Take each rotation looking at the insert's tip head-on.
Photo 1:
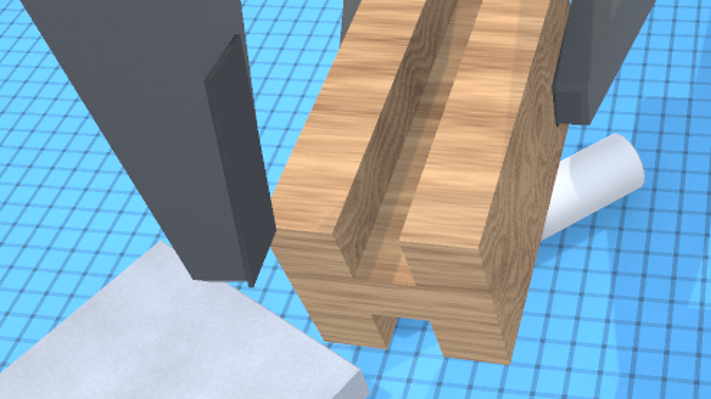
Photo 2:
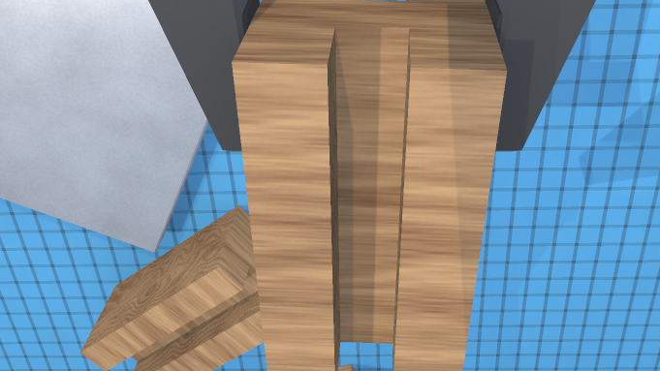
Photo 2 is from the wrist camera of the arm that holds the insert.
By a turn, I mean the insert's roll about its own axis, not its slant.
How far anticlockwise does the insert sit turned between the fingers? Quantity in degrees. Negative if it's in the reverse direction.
2
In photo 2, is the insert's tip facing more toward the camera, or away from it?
away
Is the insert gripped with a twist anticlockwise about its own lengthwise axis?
yes
